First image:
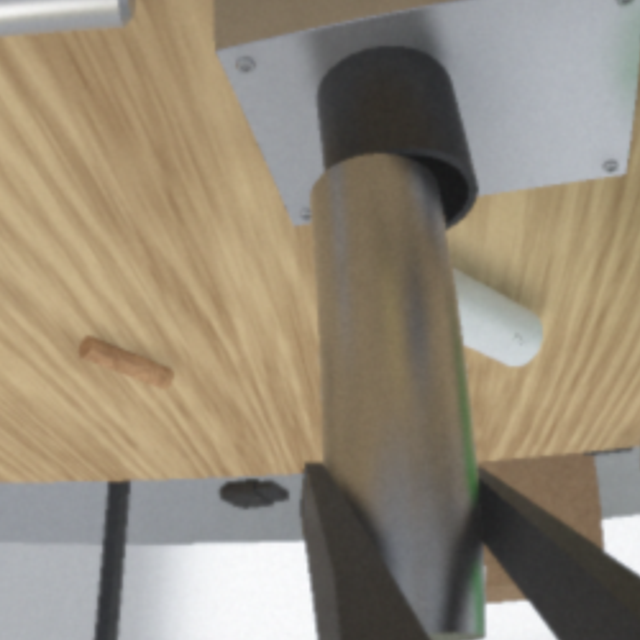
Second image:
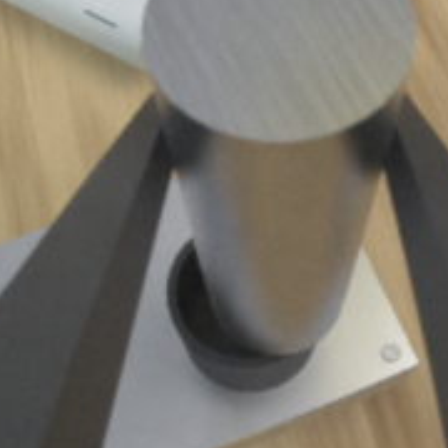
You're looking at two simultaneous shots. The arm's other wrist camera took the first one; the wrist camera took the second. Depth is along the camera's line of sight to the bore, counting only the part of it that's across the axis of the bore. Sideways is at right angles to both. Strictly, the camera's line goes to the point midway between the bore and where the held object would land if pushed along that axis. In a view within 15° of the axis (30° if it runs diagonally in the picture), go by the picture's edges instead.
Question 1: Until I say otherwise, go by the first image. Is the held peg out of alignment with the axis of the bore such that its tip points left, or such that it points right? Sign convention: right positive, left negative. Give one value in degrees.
0

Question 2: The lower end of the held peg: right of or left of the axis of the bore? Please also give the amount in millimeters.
left, 6.2 mm

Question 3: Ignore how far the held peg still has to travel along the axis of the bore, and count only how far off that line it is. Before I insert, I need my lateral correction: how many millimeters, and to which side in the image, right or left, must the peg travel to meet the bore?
6.2 mm, right
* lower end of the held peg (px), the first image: (374, 196)
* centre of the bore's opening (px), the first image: (403, 199)
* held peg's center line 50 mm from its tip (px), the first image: (396, 418)
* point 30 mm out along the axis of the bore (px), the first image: (420, 322)
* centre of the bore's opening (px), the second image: (245, 289)
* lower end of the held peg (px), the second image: (277, 289)
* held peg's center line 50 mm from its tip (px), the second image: (278, 188)
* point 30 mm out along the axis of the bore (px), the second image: (239, 237)
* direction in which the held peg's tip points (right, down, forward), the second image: [0.06, 0.46, 0.88]
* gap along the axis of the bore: 0.1 mm
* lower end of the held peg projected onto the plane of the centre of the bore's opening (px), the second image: (277, 289)
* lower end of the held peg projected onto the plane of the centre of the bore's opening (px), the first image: (374, 196)
